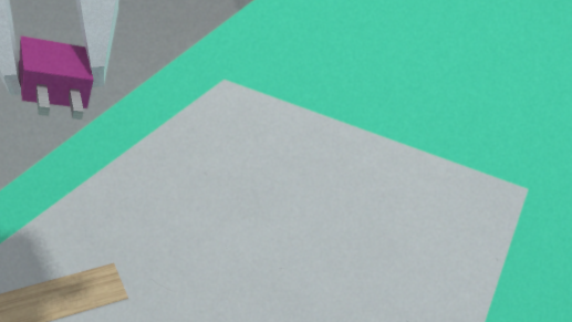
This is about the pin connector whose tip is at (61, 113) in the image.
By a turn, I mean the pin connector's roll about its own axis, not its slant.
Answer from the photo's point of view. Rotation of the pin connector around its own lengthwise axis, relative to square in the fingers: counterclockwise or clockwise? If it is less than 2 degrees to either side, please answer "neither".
Clockwise
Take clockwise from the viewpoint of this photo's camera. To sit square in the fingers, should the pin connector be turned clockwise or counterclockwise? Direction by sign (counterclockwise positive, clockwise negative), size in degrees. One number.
15.2
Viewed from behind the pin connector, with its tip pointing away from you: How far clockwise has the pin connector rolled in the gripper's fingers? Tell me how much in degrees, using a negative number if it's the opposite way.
-15.2
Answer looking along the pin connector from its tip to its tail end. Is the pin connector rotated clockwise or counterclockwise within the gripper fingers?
Clockwise
